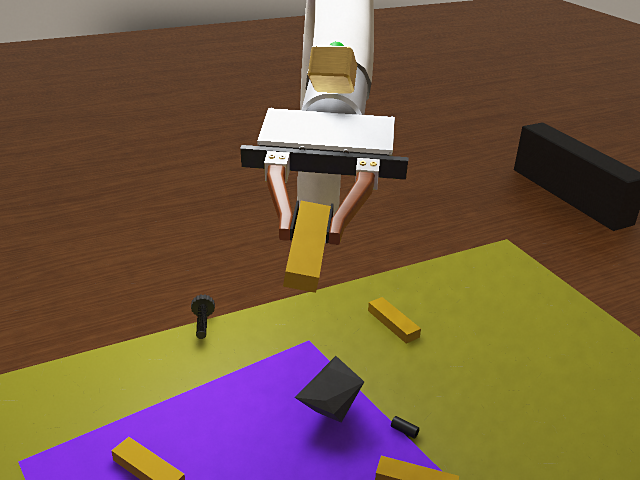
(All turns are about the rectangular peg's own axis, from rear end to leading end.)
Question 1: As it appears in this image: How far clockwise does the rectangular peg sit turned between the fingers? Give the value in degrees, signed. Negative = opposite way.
8
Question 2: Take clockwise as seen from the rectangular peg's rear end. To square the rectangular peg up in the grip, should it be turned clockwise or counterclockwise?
Clockwise
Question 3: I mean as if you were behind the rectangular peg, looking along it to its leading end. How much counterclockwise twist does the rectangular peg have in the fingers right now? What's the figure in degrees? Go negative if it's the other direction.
8
